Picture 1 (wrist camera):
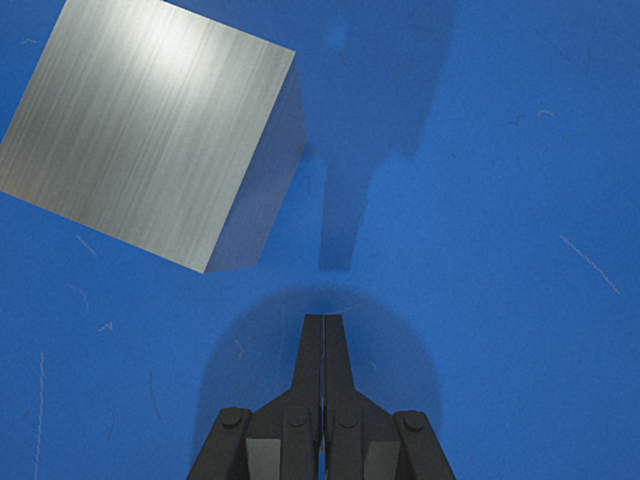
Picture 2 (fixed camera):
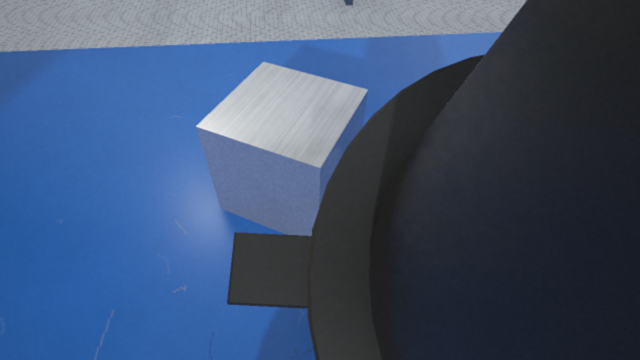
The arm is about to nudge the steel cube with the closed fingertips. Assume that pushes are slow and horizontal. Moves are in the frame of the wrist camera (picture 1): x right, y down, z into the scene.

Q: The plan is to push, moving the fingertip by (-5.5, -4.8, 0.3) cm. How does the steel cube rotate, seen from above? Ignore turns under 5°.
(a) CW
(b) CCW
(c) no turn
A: a

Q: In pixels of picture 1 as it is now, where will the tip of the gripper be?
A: (175, 203)
